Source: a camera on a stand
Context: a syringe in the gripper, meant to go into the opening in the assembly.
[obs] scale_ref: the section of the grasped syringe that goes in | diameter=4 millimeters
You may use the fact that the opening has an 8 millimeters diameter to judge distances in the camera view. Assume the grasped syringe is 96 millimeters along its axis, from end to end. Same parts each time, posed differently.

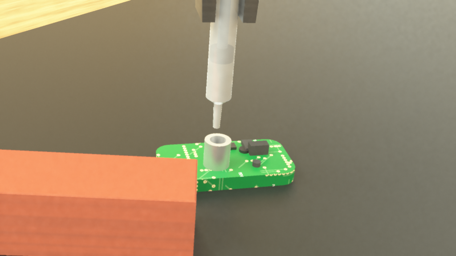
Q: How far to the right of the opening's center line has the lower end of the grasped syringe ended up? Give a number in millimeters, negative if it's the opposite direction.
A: -1.3

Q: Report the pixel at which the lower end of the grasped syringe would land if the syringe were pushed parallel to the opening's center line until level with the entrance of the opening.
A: (215, 140)

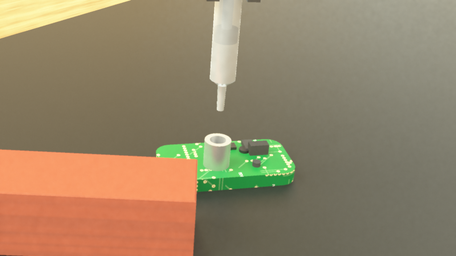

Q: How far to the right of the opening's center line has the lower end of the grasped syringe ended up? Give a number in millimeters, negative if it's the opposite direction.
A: 0.0

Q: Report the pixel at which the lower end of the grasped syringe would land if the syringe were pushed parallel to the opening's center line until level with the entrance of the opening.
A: (218, 139)

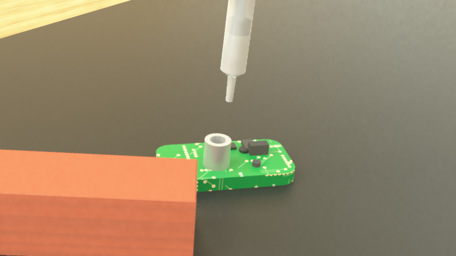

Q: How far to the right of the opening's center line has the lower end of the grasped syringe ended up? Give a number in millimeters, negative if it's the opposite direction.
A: +3.8

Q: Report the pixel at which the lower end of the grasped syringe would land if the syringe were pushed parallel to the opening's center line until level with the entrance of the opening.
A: (226, 134)

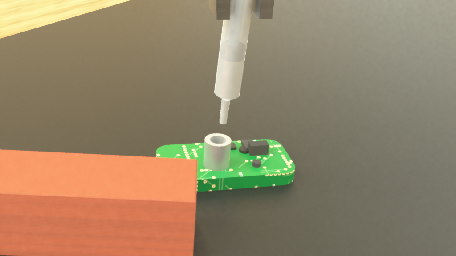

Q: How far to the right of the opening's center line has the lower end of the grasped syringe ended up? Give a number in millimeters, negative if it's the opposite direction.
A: +1.7

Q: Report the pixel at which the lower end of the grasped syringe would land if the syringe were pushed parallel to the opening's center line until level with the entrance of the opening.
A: (221, 139)

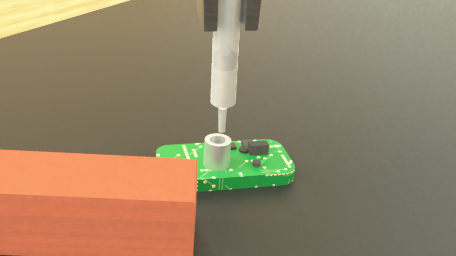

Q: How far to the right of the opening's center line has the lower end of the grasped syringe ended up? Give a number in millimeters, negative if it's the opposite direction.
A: +1.4

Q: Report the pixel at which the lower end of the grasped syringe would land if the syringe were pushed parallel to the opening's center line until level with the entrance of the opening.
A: (221, 139)

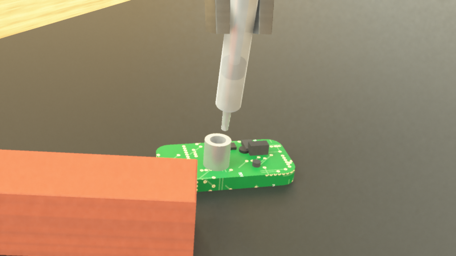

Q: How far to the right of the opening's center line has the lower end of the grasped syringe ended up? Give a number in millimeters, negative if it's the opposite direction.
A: +2.8

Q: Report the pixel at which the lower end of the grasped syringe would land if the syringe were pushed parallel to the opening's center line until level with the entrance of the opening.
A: (223, 139)

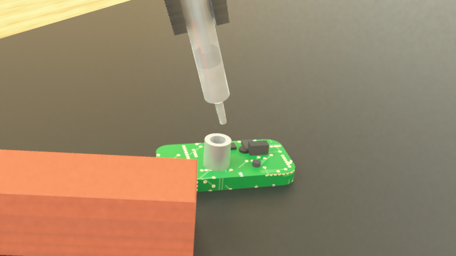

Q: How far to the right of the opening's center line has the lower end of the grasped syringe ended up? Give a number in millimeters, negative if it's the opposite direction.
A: +1.9

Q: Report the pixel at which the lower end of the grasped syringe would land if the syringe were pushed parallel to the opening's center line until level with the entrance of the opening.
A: (221, 139)

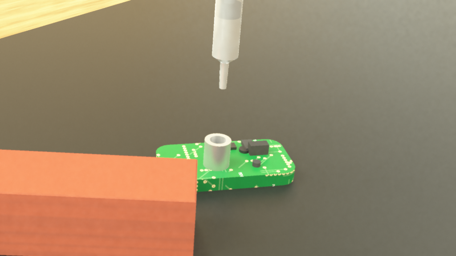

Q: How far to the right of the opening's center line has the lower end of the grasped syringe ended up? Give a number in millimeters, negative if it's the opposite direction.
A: +0.3

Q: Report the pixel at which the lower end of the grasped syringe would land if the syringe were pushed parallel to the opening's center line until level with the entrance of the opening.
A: (218, 141)
